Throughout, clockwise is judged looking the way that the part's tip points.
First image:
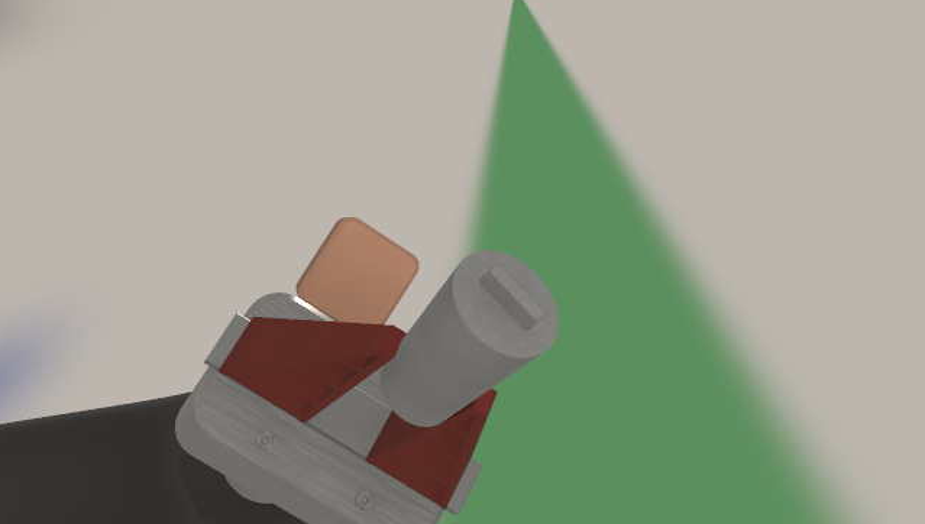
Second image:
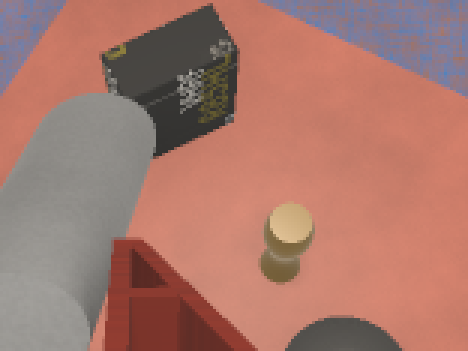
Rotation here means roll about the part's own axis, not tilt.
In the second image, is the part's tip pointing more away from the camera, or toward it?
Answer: away
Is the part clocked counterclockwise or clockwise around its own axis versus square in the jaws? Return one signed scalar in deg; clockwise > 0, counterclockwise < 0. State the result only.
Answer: -18
